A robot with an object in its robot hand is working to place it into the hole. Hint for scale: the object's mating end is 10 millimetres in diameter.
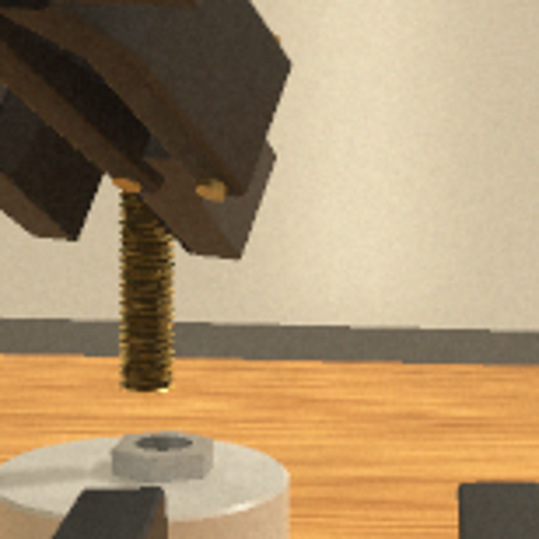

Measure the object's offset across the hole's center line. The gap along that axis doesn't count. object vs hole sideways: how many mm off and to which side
3 mm, left

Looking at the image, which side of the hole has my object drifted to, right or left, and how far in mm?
Left, 3 mm

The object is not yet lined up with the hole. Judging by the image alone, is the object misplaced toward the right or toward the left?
Toward the left
